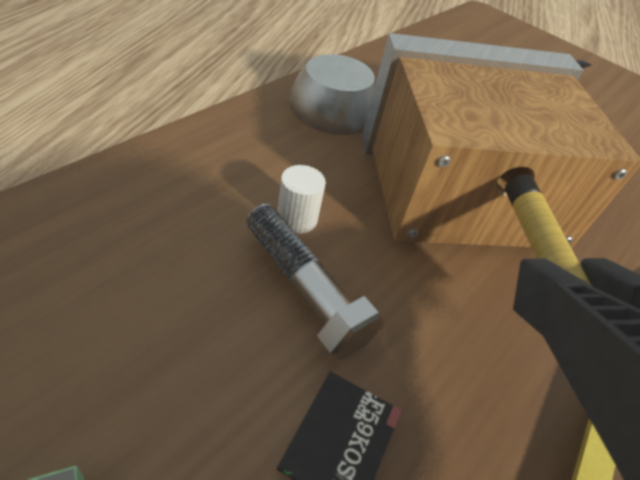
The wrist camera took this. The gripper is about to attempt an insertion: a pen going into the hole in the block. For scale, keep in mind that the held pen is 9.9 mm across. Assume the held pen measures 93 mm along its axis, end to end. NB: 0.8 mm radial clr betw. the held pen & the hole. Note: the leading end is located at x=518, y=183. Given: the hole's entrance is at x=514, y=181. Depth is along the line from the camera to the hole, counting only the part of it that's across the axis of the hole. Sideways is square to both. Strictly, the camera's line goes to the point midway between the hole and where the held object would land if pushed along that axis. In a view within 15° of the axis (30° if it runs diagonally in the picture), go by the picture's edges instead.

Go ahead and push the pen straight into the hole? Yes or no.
No. Shift the pen 0.0007 m left and 0.0012 m to the far side. Then push it straight in.
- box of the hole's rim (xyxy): [498, 168, 531, 193]
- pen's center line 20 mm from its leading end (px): x=539, y=226
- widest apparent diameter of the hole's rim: 36 px
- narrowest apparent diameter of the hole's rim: 22 px
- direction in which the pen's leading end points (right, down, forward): [-0.07, -0.76, 0.65]
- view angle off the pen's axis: 49 degrees
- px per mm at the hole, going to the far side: 1.9
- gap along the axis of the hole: 0.0026 m
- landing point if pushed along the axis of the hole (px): x=515, y=178
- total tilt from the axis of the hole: 1 degree
